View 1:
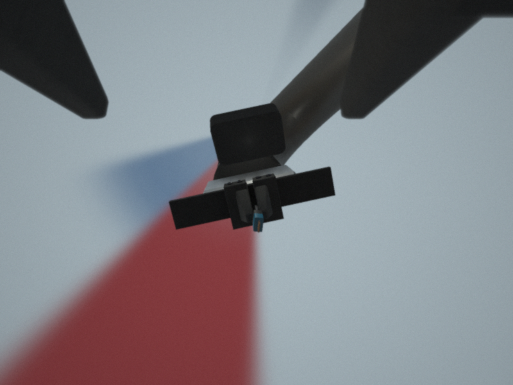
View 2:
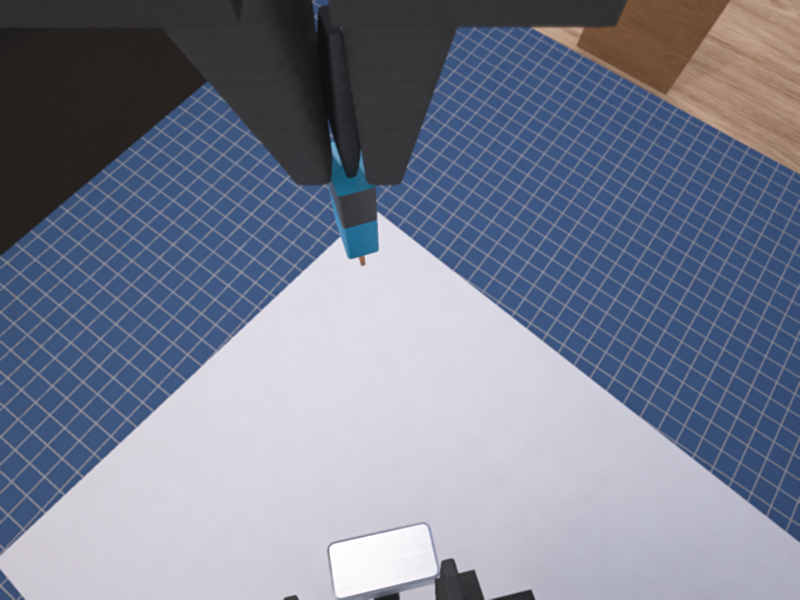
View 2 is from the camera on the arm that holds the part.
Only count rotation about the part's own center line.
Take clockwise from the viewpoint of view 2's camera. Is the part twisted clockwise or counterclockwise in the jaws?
Counterclockwise
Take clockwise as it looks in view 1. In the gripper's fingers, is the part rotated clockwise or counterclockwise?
Clockwise
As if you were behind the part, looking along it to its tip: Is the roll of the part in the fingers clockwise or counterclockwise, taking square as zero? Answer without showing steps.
Counterclockwise
